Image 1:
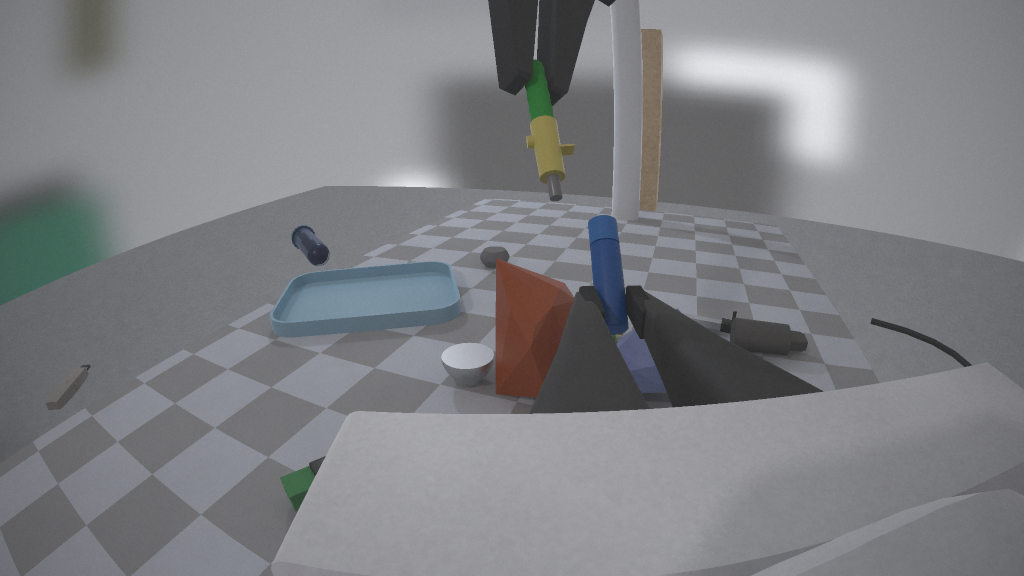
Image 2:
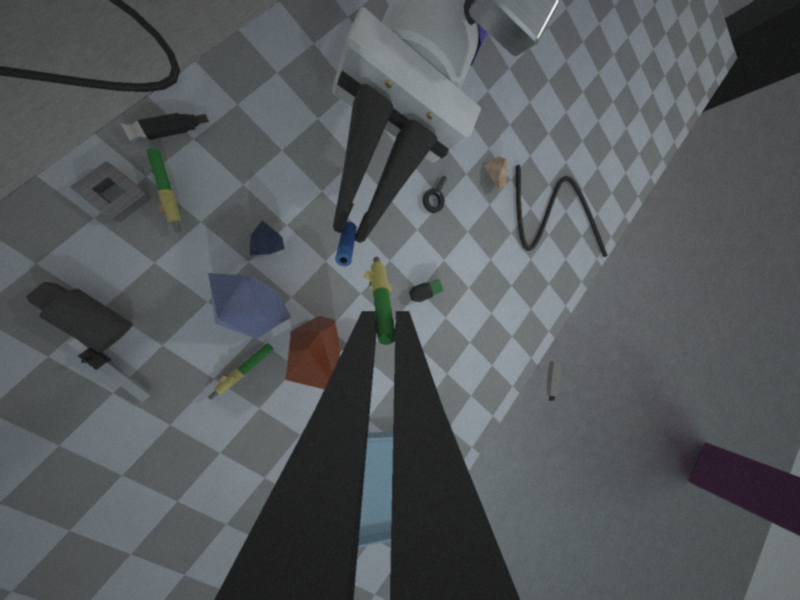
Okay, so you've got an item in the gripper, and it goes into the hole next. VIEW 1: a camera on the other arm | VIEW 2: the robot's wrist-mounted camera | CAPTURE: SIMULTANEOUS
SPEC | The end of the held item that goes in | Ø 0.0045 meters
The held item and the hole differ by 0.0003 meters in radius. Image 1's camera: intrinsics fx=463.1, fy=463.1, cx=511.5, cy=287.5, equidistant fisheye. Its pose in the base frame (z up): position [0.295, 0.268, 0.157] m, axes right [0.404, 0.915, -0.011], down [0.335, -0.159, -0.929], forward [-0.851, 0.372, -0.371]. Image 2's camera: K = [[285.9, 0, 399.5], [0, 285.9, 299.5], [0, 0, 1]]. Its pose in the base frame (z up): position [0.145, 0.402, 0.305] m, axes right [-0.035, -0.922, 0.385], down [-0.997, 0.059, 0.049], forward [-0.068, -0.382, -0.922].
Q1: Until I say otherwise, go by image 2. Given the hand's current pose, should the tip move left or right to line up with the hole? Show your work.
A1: Tip at [376, 259], hole at [343, 260]
Gap along the axis ≈ 1.7 mm
Pushed straight in, it lands at [376, 257]
Its miss has a component of 32.6 px right
Scale that way ≈ 1.56 px/mm
Offset = 32.6 / 1.56 = 20.9 mm
=> left
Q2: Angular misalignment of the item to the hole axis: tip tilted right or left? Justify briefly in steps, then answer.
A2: Tip at [376, 259]
50 mm back along its center line: [384, 315]
If it were straight, that would be at [373, 316]
The difference has a component of 10.2 px right
At about 1.92 px/mm, that's 10.2 / 1.92 = 5.3 mm
Its tail end leans asin(5.3 / 50) = 6° that way, so its tip points left
=> left
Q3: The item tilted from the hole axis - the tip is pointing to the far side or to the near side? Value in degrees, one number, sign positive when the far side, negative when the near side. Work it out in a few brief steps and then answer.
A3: Tip at [376, 259]
50 mm back along its center line: [384, 315]
If it were straight, that would be at [373, 316]
The difference has a component of 1.7 px to the near side
At about 1.31 px/mm, that's 1.7 / 1.31 = 1.3 mm
Its tail end leans asin(1.3 / 50) = 1° that way, so its tip points to the far side
=> 1
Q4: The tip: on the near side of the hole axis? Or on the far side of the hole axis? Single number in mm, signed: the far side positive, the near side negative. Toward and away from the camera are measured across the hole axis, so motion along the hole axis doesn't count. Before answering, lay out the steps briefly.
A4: Image 2: tip at [376, 259], hole at [343, 260]
Image 1: tip at [556, 198], hole at [602, 222]
Let g be the gap along the axis, d the offset away from image 2's camera, and s the offset to the right in image 2
s ≈ 20.9 mm
In image 2 it looks -5.0 mm out along the axis: 0.61 g + 0.79 d - 0.07 s = -5.0
In image 1 it looks 9.8 mm out along the axis: 0.86 g - 0.43 d + 0.28 s = 9.8
Solving: g = 1.7 mm, d = -5.8 mm
=> -5.8
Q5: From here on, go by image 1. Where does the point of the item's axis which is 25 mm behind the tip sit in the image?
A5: [546, 140]
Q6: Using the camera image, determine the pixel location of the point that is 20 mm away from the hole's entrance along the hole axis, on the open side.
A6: [596, 178]
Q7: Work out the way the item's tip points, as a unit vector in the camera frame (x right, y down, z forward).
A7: [0.10, 0.93, -0.34]
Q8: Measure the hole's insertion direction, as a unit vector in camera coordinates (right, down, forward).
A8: [0.01, 0.92, -0.40]
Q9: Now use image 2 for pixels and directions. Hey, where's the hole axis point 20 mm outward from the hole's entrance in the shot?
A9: [339, 280]
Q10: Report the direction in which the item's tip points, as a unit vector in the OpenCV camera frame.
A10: [-0.14, -0.69, 0.71]
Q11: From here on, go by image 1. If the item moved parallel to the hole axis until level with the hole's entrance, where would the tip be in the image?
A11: [556, 202]
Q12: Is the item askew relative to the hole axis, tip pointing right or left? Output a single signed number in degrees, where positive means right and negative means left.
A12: 5
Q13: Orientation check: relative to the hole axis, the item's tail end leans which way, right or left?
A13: left
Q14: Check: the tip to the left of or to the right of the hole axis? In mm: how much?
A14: 15.4 mm left
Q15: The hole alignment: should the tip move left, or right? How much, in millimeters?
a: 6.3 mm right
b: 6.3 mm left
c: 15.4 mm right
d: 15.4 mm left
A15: c
